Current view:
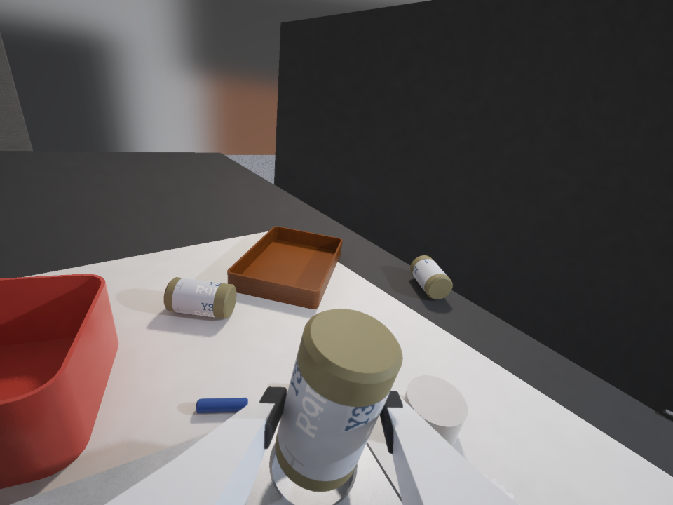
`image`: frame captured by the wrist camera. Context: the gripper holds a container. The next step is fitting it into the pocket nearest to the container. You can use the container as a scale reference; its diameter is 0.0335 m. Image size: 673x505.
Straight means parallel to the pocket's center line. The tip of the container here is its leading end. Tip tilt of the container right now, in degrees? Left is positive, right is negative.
+7°
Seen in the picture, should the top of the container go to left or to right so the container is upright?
left
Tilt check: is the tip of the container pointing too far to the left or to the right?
left
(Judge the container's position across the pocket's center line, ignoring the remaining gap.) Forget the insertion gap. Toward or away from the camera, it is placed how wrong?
Too much toward the camera
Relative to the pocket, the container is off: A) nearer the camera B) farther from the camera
A
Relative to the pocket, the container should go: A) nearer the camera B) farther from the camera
B
